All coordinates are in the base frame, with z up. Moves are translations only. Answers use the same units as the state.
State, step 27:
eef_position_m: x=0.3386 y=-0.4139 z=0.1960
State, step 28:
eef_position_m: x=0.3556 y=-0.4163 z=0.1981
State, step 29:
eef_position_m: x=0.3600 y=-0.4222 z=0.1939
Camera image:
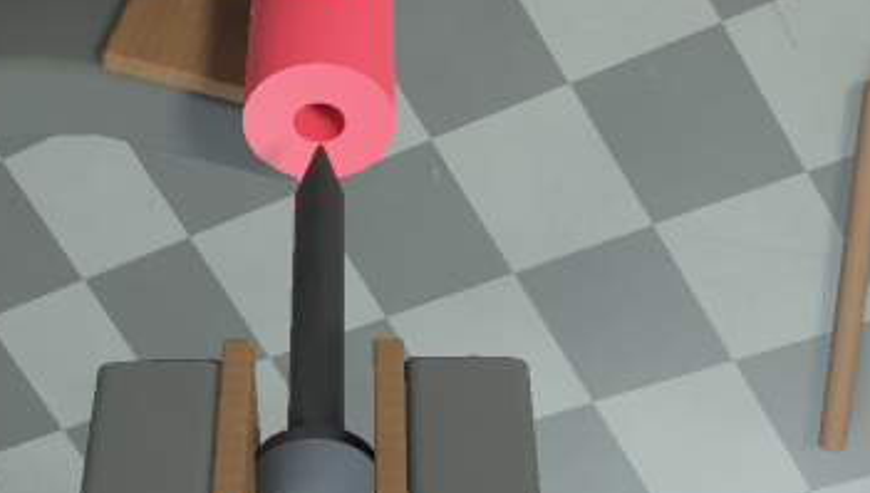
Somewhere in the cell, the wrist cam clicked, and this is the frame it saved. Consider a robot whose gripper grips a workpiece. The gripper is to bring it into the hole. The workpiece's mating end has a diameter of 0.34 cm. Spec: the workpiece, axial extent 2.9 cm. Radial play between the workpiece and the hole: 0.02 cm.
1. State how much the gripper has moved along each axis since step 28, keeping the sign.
x=0.0044 y=-0.0059 z=-0.0042
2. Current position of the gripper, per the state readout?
x=0.3600 y=-0.4222 z=0.1939
